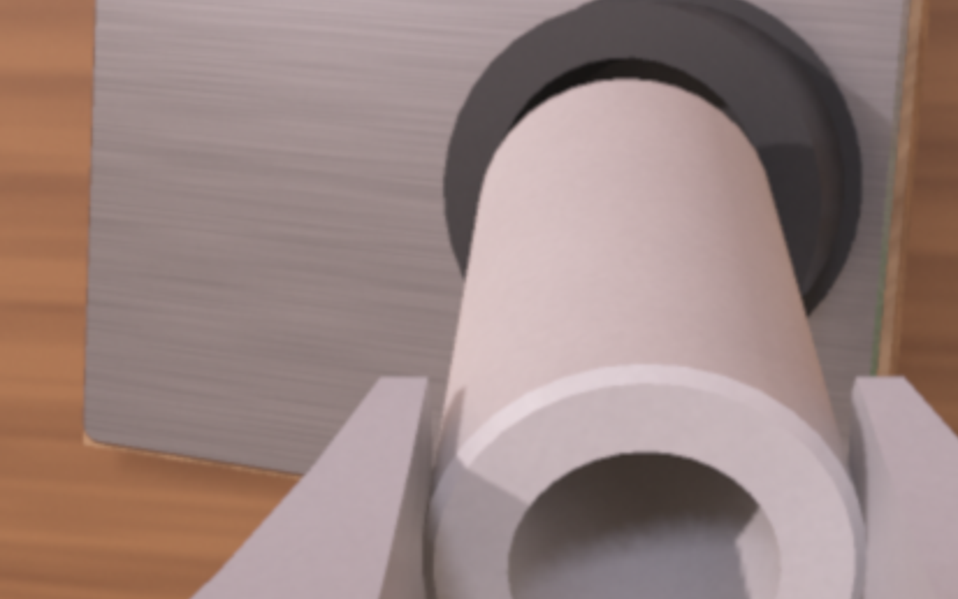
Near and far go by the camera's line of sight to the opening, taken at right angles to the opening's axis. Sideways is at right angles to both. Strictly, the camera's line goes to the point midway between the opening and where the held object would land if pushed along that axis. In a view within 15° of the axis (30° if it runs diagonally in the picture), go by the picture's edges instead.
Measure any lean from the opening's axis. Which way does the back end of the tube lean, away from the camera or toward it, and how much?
Toward the camera, 8 degrees.
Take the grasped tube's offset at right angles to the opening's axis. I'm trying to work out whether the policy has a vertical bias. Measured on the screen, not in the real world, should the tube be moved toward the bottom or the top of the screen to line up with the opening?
Top
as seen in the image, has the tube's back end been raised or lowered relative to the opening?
it's been lowered.
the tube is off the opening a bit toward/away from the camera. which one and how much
toward, 3.9 mm
